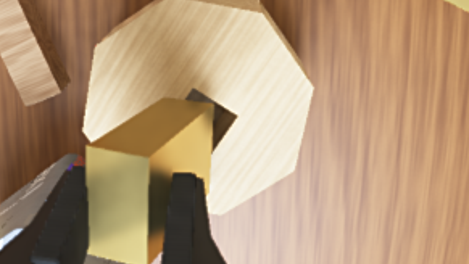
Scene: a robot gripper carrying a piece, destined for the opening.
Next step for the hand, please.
Swing the piece's rear end 15° right, pivoting on its tip. Turn it 30° clockwise, as seen from its rear end. Shift the piece 1 mm right and 1 mm closer to the camera. Then guide it straight in.
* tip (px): (186, 145)
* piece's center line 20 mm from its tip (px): (162, 167)
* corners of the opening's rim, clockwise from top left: (192, 87), (238, 115), (186, 188), (142, 161)
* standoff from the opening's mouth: 3 mm
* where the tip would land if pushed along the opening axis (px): (187, 142)
